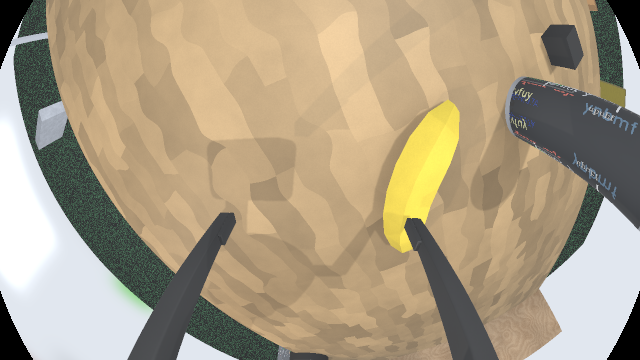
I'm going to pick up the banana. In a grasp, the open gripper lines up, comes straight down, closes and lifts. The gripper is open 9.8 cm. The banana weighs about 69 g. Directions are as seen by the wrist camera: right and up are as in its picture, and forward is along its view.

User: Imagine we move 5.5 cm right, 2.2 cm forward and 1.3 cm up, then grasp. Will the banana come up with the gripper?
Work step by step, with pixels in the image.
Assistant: Open fingertips: (330, 192) and (458, 194)
Their height above the table: 1.1 cm
Way in: clear.
The fingers overlap it by 1.9 cm from their tips.
Width at the pads: 3.4 cm
Once gripped, the pads press on it head-on.
Weight: about 69 g
Center of mass: (416, 191), 0.3 cm horizontally from the middle of where it's gripped
The pads can hold that.
Answer: Yes.

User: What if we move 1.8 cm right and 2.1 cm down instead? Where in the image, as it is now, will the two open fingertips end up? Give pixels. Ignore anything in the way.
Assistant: (267, 254) and (428, 253)

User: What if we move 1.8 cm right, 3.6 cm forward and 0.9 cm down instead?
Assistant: (277, 221) and (407, 223)
